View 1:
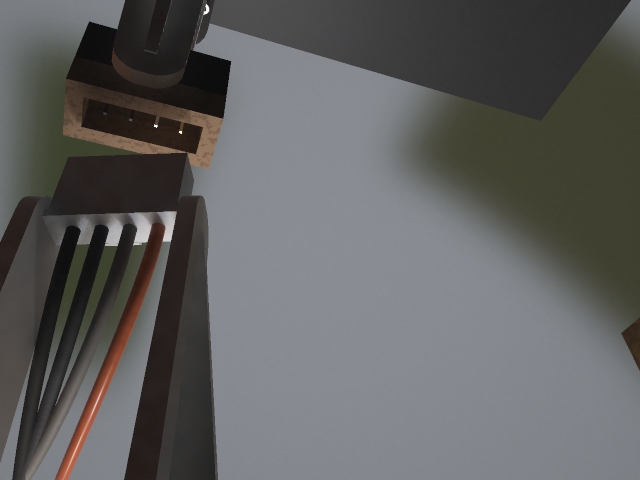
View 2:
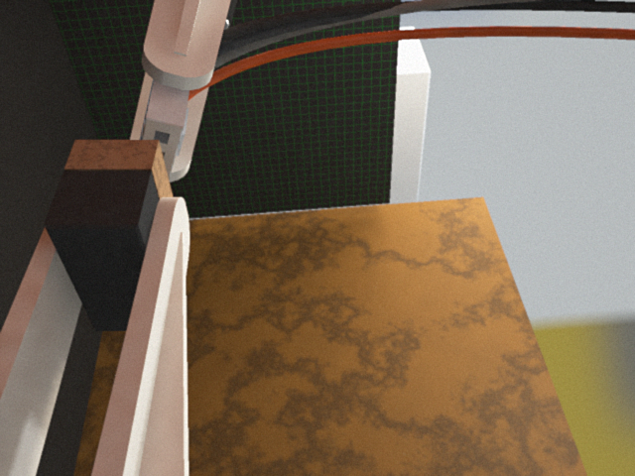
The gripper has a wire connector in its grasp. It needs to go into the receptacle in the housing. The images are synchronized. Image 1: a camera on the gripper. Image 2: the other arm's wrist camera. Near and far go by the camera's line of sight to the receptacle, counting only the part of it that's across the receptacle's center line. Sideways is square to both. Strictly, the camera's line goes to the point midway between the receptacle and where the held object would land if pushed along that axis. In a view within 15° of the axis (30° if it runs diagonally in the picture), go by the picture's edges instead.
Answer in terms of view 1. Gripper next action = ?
Swing the wire connector's tail end 2 degrees away from the camera, pivoting on its leading end. Roll it 21 degrees clockwise, as seen from its tail end. Shift the wire connector 2.3 mm towards the camera. Then slide it straight in.

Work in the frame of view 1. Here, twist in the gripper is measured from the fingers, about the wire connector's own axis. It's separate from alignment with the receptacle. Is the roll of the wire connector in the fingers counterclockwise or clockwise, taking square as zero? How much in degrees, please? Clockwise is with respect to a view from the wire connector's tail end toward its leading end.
counterclockwise, 2 degrees

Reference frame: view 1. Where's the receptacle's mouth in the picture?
(142, 127)

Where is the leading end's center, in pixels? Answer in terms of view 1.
(132, 168)

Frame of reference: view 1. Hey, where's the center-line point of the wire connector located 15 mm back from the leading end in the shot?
(119, 214)

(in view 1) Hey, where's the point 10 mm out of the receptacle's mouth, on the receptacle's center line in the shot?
(134, 155)

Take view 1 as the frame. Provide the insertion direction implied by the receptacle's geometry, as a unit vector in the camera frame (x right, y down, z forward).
[-0.01, -0.76, 0.65]

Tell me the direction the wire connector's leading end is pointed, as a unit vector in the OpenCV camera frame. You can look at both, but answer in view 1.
[-0.01, -0.74, 0.68]

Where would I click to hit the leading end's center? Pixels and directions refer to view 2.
(154, 164)

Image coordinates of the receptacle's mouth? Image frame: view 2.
(135, 200)

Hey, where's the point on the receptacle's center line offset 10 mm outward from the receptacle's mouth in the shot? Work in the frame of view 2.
(143, 169)

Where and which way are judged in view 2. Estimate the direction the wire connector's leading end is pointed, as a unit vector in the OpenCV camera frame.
[0.04, 0.76, -0.64]

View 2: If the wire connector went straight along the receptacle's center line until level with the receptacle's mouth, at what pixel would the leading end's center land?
(145, 200)

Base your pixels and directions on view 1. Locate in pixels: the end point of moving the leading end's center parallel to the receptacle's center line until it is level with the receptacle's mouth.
(141, 134)
